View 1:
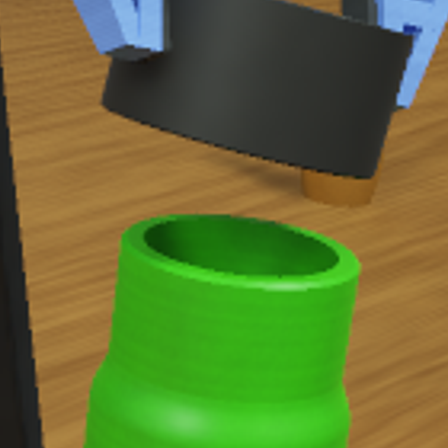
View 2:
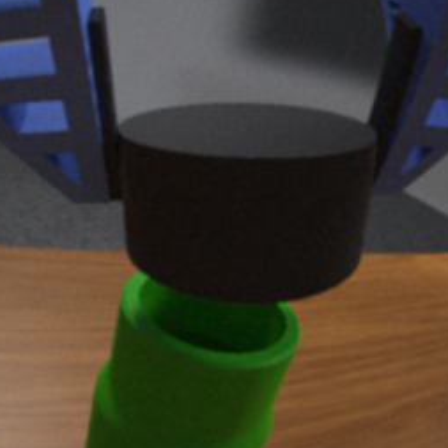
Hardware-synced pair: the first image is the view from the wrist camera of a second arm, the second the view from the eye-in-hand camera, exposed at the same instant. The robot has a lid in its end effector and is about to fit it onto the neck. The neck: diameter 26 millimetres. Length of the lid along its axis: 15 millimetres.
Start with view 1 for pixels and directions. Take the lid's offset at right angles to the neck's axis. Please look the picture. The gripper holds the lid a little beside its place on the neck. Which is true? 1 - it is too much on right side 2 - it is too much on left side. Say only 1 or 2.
2

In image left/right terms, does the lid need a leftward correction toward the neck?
No

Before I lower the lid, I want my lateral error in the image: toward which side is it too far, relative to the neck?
The left.

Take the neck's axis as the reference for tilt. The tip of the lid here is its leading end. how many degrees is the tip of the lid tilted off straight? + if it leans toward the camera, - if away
+9.0°

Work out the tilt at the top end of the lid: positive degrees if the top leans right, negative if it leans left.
+7.9°

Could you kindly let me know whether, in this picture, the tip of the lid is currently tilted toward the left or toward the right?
The tip is tilted toward the left.
